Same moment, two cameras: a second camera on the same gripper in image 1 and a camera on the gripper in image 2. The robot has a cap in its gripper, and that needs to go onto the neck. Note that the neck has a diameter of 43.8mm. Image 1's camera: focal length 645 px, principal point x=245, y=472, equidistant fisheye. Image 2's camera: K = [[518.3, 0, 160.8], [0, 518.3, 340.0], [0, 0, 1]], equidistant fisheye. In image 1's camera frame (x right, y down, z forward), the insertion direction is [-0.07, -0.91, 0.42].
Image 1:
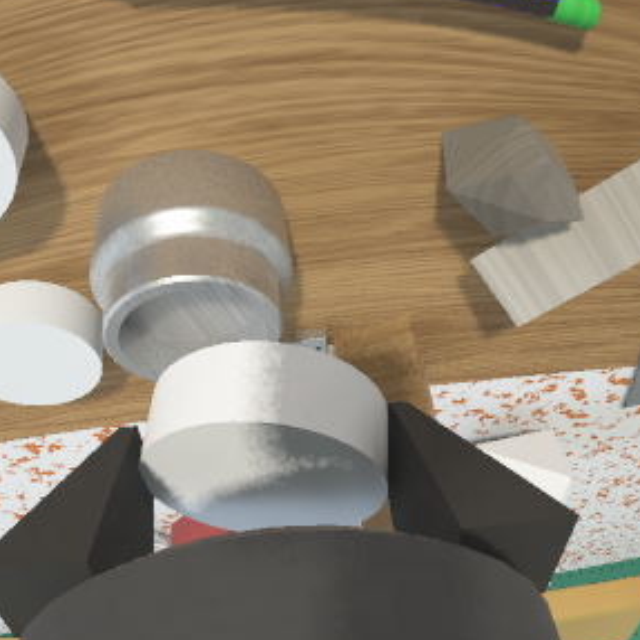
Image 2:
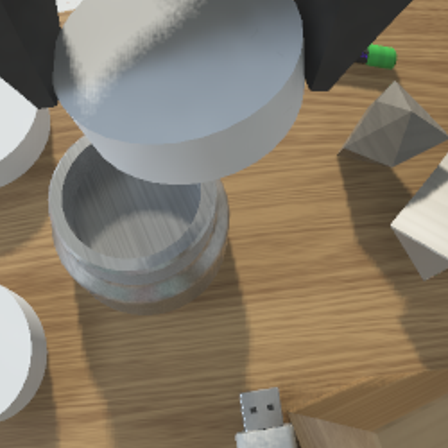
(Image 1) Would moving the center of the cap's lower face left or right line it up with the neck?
left
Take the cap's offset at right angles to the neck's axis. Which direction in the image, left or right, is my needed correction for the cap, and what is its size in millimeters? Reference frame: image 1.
Left, 16 mm
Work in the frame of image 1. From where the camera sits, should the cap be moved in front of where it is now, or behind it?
behind
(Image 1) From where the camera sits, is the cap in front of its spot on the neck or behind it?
in front
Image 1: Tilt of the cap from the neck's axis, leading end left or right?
right
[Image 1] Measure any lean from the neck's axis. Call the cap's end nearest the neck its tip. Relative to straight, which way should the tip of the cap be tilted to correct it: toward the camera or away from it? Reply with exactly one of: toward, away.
toward
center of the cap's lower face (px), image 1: x=269, y=414
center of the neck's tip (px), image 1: x=192, y=339
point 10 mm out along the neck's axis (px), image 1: x=193, y=373
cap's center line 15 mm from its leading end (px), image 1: x=262, y=481
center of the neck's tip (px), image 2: x=130, y=191
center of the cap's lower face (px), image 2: x=189, y=85
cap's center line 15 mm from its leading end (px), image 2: x=172, y=40
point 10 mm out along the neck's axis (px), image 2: x=124, y=175
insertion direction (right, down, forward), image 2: [0.08, 0.09, 0.99]
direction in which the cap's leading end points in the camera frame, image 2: [0.25, 0.14, 0.96]
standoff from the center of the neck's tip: 0.029 m
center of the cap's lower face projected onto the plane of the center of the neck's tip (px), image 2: x=192, y=146
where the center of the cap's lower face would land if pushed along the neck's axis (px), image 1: x=258, y=301
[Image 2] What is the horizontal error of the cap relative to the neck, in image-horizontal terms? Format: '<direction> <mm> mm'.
right 18 mm
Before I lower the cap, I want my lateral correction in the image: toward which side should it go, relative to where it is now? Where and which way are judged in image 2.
The left.
